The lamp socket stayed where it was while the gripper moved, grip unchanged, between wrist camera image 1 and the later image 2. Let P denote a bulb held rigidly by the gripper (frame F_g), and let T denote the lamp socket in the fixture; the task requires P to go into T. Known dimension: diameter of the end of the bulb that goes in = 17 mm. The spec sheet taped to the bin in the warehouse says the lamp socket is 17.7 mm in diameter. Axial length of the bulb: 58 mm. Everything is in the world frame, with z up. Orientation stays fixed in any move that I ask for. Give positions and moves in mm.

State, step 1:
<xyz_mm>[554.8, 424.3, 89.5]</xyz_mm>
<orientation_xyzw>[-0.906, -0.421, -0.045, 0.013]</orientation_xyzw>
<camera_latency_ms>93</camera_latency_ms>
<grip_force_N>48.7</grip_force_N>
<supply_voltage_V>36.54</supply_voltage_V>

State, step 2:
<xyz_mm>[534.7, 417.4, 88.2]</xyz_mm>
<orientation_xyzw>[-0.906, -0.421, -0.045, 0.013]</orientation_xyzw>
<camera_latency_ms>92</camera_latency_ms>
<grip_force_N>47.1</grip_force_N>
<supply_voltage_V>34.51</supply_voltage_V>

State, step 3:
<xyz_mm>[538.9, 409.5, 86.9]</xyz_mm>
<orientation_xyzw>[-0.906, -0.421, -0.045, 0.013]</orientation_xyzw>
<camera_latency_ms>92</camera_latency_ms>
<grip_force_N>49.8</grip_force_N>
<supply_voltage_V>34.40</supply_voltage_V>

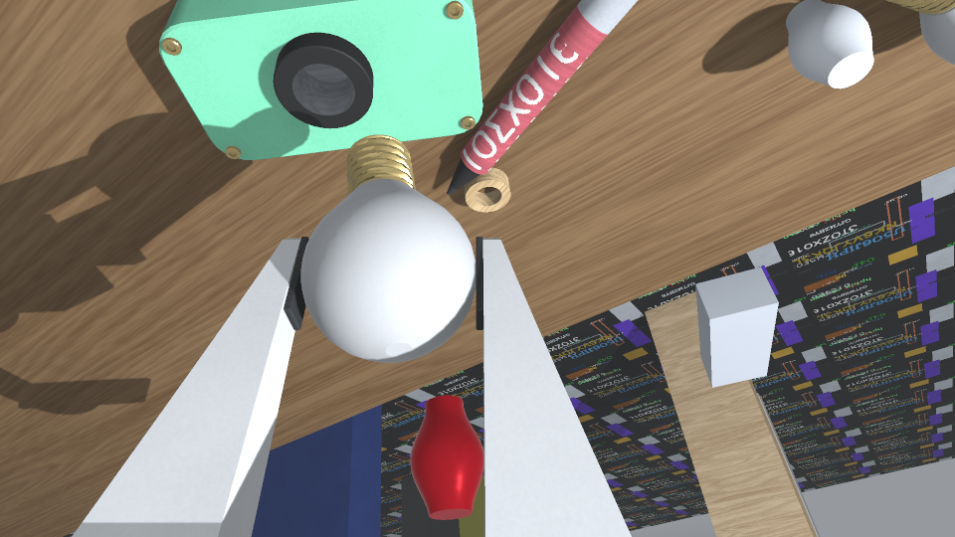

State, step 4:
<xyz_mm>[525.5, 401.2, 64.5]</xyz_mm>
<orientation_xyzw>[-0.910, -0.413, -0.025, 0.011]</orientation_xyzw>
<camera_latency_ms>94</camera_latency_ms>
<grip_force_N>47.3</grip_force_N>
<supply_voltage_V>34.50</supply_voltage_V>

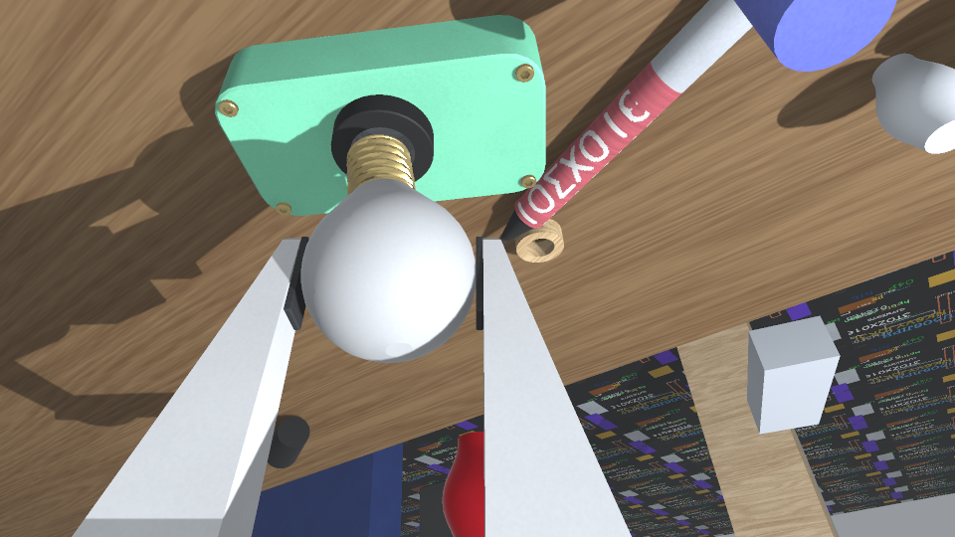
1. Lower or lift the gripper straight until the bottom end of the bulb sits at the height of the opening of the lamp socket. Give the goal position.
[525.5, 401.2, 57.0]
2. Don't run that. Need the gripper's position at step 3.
[538.9, 409.5, 86.9]
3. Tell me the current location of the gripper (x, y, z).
[525.5, 401.2, 64.5]
